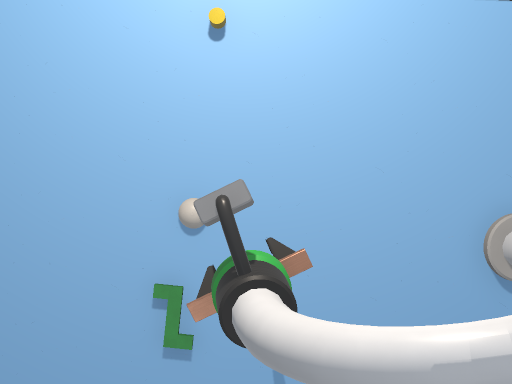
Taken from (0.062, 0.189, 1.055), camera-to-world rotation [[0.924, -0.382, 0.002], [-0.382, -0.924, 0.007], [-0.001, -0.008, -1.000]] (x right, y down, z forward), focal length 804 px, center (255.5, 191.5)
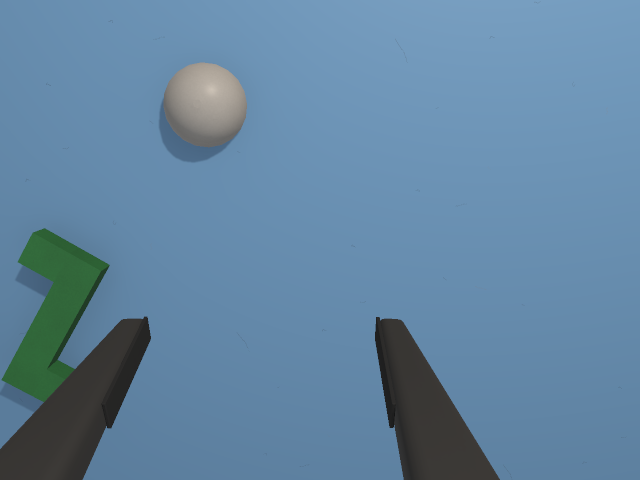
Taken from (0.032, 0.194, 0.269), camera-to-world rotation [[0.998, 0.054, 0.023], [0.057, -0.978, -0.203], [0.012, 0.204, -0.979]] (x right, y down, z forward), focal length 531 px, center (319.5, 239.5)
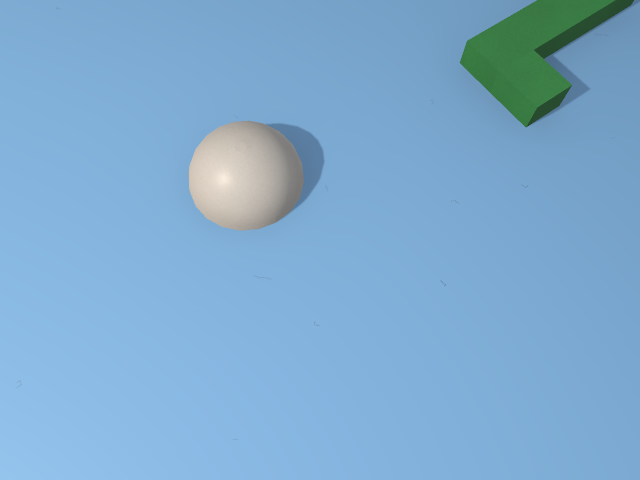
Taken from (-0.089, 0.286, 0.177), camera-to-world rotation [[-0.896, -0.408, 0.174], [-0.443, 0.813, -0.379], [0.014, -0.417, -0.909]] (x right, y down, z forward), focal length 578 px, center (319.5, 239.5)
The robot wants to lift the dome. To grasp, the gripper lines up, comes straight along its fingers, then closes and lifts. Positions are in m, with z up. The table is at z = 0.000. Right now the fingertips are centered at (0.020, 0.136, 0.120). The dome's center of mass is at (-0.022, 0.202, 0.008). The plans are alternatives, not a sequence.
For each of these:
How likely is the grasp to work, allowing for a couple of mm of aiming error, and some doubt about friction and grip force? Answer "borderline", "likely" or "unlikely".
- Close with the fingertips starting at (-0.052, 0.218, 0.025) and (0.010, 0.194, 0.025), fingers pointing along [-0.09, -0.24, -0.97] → unlikely
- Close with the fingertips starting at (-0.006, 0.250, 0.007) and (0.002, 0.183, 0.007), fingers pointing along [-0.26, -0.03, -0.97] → unlikely
